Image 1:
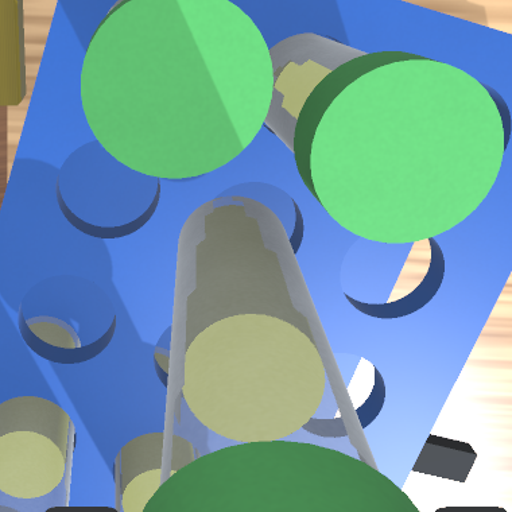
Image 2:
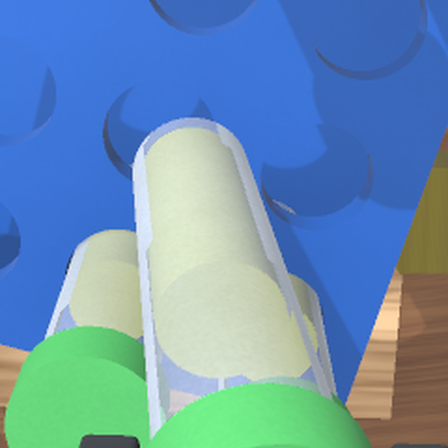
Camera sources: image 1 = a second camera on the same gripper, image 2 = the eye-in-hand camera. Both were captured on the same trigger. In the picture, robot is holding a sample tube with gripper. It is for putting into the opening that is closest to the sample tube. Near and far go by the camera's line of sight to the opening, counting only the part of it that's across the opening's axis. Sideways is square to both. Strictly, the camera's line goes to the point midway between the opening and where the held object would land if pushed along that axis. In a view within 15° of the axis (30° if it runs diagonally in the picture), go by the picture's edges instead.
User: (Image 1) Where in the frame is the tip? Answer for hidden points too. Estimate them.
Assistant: [232, 246]
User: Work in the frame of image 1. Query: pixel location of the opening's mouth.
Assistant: [251, 231]
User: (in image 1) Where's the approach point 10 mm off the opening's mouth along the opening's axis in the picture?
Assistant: [259, 247]
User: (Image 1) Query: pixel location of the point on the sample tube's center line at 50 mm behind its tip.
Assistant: [248, 356]
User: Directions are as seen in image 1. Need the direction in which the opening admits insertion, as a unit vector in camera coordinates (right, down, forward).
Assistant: [0.04, -0.29, 0.96]
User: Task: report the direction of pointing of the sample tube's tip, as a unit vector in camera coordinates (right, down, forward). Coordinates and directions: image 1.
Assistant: [0.15, -0.24, 0.96]
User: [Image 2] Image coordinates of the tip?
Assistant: [190, 170]
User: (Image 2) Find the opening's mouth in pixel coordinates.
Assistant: [159, 135]
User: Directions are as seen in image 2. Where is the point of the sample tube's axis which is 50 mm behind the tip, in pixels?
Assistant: [216, 296]
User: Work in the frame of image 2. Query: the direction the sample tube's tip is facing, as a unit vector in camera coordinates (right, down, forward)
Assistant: [-0.07, -0.34, 0.94]
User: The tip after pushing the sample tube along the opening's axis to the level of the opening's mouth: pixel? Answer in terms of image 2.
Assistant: [192, 145]
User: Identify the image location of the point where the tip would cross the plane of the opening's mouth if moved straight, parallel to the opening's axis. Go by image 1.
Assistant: [221, 221]
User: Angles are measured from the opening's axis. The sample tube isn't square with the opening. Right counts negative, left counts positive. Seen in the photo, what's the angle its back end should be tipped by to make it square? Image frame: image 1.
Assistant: -4°
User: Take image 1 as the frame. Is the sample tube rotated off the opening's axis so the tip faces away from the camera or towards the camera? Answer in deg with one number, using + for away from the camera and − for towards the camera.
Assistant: 5
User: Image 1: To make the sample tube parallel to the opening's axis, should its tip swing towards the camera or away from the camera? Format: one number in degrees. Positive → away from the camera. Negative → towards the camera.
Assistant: -5
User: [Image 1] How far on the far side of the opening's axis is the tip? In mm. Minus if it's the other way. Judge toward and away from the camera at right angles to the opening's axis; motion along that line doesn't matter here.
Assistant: -5
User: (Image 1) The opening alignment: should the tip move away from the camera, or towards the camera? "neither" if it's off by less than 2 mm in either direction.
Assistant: Away
